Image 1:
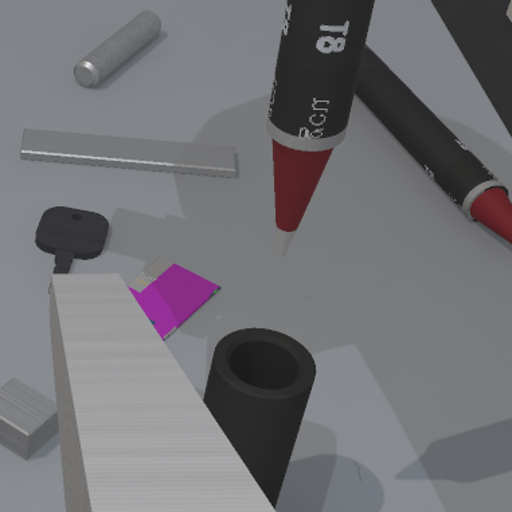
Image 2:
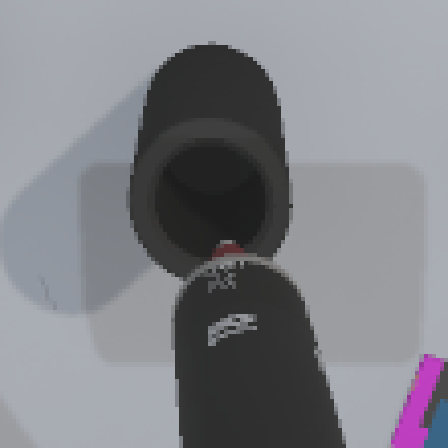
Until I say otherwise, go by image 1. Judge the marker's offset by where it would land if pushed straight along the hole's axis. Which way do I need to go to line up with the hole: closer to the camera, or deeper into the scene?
Deeper into the scene.

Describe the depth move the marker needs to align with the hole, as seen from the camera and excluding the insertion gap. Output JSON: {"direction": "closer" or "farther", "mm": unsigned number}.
{"direction": "farther", "mm": 4}

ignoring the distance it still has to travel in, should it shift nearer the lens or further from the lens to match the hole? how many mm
further from the lens, 4 mm

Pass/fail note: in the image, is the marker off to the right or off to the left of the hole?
Off to the left

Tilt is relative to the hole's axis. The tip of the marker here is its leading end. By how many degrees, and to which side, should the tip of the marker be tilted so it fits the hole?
3° to the left

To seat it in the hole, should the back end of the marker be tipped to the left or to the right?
right
